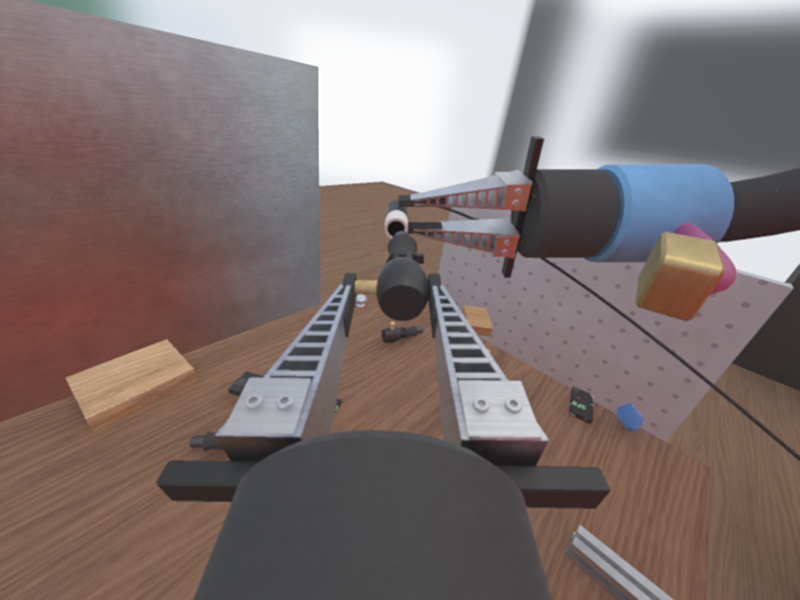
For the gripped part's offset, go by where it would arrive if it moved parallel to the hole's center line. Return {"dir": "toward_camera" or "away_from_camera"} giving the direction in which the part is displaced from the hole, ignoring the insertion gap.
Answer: {"dir": "toward_camera"}

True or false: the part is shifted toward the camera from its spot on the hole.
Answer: True

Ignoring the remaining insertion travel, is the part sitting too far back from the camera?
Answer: No.

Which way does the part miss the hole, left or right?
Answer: right
